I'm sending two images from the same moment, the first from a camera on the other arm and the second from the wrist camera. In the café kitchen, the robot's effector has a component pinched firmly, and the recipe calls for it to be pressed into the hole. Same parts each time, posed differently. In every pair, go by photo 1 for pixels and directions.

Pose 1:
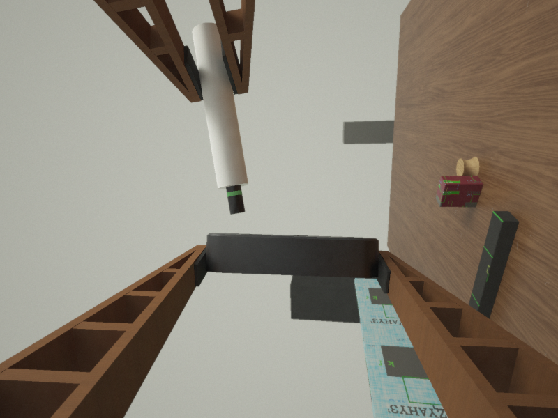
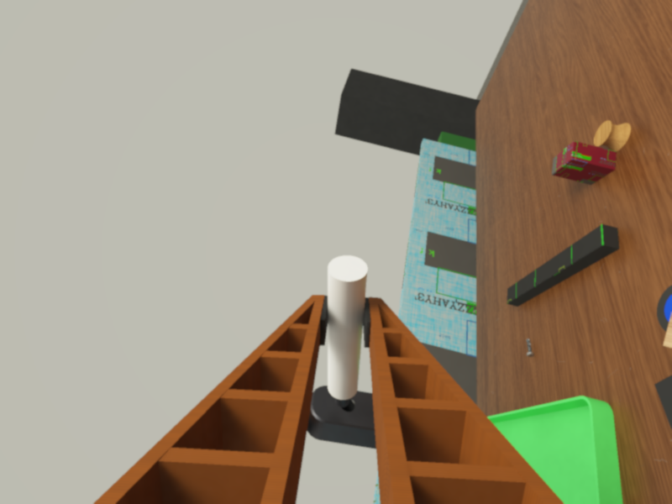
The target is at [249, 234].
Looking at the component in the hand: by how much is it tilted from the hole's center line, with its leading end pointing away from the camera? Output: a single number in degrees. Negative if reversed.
1
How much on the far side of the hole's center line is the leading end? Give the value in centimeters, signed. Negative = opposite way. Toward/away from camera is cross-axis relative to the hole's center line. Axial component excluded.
-0.41
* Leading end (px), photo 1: [237, 213]

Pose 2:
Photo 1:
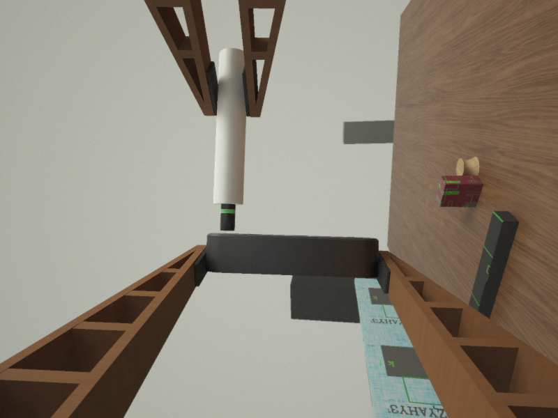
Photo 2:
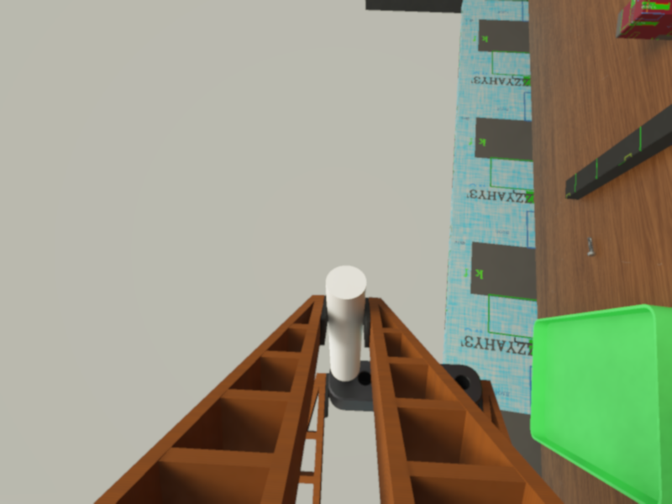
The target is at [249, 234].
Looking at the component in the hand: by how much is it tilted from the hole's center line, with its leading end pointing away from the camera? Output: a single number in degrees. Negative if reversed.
0
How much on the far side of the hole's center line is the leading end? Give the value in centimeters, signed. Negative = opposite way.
0.12
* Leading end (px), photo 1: [227, 230]

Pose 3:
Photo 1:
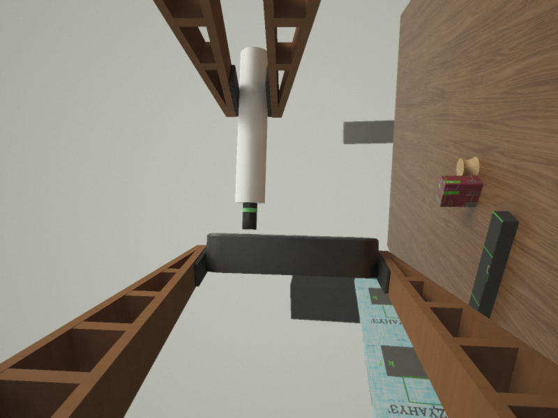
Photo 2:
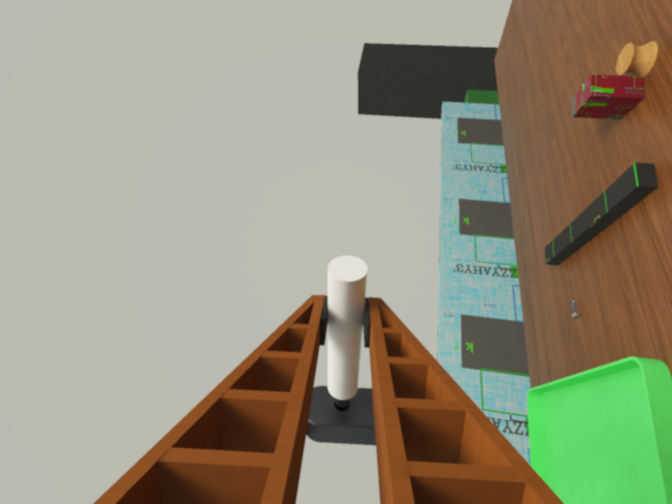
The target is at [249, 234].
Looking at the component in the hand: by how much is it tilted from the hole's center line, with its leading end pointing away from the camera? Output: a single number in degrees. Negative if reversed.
0
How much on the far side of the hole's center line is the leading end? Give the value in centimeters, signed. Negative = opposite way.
0.00
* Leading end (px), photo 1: [249, 229]

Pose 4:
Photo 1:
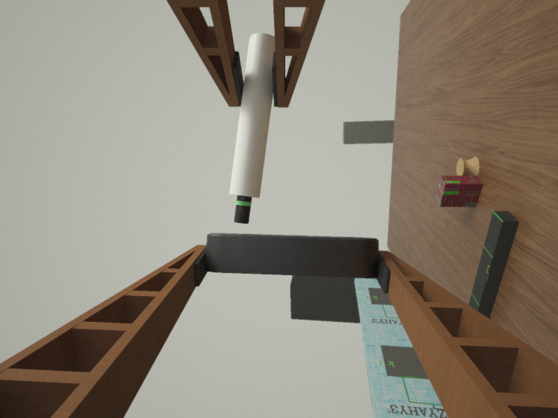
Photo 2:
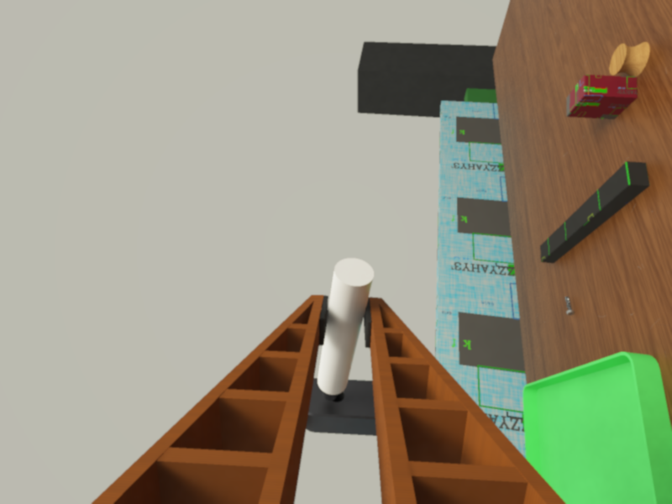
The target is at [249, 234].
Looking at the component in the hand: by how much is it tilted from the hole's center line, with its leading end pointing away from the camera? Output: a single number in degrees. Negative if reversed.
4
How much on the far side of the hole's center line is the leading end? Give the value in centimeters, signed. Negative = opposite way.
-0.25
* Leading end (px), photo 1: [241, 222]

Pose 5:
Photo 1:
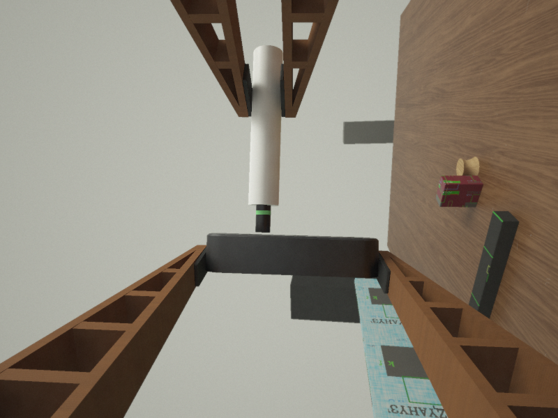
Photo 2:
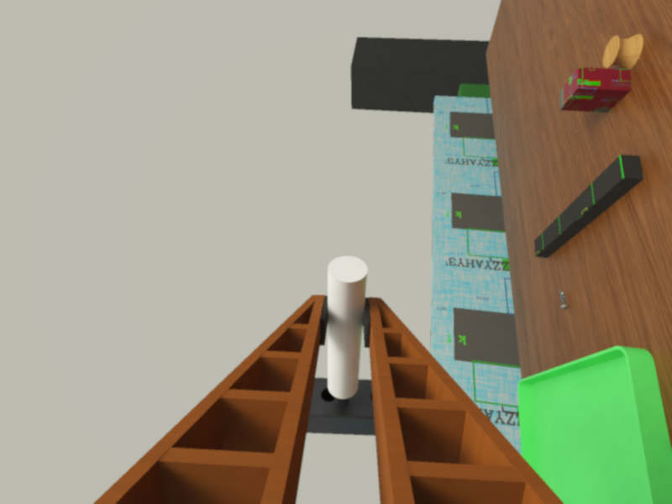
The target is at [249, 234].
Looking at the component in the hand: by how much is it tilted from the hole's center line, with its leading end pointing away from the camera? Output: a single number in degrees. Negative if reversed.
0
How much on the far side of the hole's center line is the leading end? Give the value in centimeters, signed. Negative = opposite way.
-0.38
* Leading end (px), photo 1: [262, 232]

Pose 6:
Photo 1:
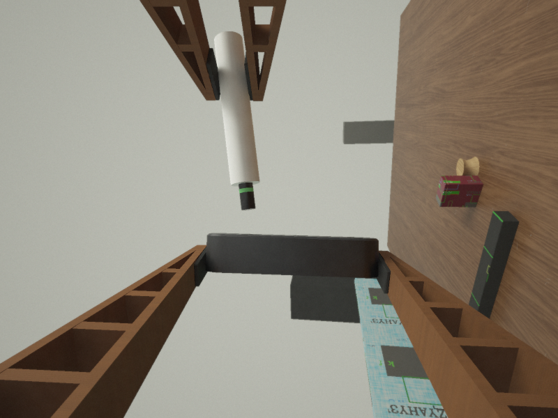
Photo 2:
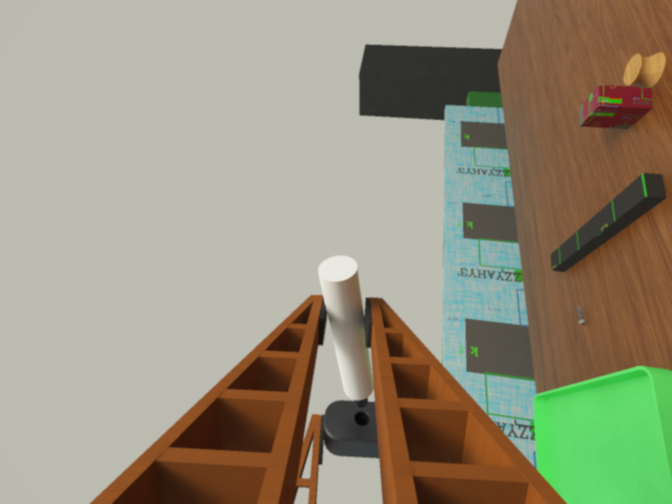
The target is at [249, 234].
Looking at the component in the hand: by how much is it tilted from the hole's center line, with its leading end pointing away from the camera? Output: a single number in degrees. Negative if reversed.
-1
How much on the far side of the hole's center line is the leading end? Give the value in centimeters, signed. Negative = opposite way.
0.20
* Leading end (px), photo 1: [248, 209]
